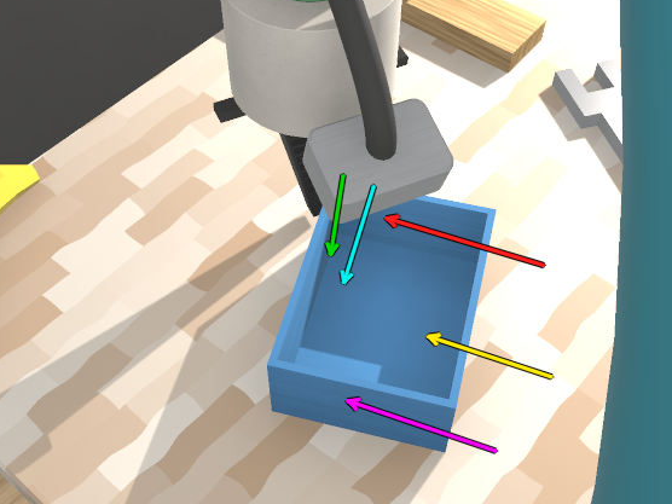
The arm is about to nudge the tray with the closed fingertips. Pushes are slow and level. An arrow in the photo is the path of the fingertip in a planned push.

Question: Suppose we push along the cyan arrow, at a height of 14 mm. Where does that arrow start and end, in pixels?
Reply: From [373, 186] to [343, 282]

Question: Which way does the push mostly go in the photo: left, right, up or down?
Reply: down

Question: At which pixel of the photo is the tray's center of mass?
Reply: [385, 314]

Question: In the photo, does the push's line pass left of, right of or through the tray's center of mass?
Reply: Left of it

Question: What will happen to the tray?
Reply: It slides, and turns counterclockwise by about 25° (seen from above).
